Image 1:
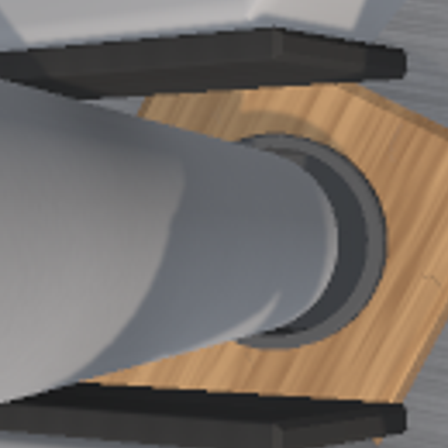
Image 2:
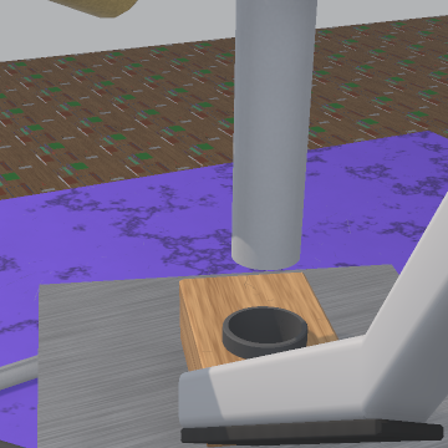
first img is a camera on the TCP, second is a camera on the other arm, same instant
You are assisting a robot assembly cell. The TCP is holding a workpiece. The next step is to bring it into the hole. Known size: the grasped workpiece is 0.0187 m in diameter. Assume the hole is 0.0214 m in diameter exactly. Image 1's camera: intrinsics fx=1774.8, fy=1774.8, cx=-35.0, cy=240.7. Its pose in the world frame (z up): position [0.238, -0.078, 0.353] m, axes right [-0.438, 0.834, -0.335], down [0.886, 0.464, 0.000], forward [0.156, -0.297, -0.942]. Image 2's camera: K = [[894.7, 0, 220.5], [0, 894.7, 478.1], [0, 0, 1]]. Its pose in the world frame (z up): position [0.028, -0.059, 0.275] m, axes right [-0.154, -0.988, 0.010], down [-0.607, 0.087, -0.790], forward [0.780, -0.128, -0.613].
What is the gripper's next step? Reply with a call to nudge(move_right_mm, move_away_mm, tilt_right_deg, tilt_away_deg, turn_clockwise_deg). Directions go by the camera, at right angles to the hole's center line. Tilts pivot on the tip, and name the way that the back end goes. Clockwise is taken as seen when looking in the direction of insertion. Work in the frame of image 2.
nudge(0.7, 0.7, 0, 0, 0)
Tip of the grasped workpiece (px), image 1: [245, 241]
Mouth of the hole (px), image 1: [271, 241]
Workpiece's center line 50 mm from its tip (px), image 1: [120, 241]
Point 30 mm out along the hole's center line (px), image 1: [218, 241]
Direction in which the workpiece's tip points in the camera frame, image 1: [0.34, 0.00, 0.94]
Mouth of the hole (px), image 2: [265, 325]
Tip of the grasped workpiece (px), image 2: [265, 255]
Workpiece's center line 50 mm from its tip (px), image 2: [274, 57]
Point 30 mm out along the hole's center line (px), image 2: [269, 224]
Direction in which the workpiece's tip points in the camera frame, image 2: [-0.01, 0.79, 0.61]
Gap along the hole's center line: 2.15 cm
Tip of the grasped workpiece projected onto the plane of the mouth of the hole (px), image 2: [262, 326]
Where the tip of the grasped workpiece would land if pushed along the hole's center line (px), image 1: [280, 241]
